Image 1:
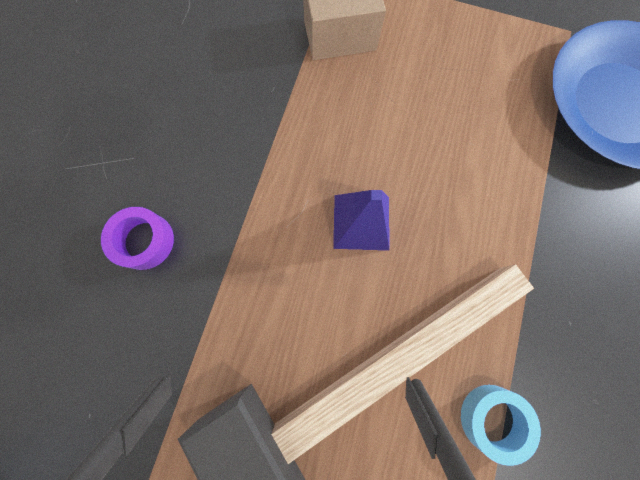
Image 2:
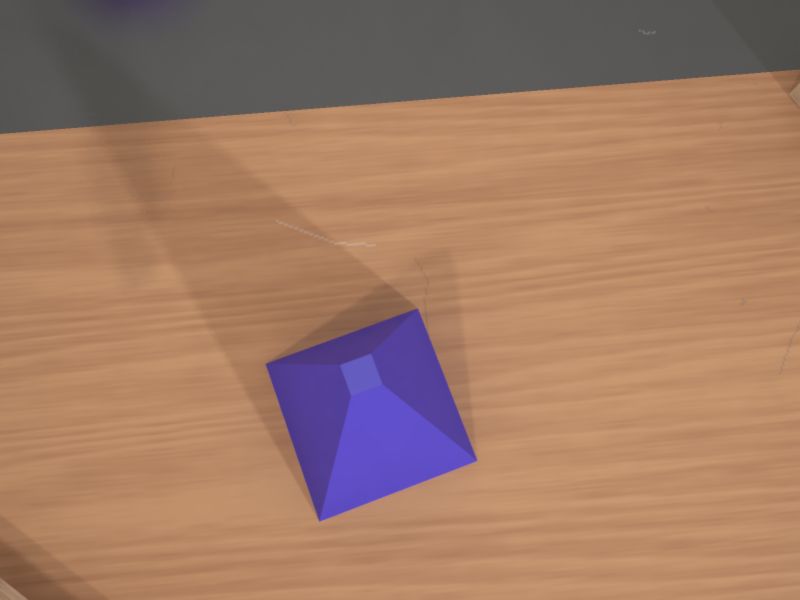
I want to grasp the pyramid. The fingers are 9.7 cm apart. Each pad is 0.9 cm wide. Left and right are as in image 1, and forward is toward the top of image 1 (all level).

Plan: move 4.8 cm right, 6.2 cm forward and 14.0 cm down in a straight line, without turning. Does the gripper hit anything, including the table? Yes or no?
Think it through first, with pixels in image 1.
Path of the gripper's tip: (289, 385) to (357, 273)
Height above the table: 12.7 cm to -1.4 cm
After 14.4 cm, a finger hits the table at (294, 283).
Answer: Yes
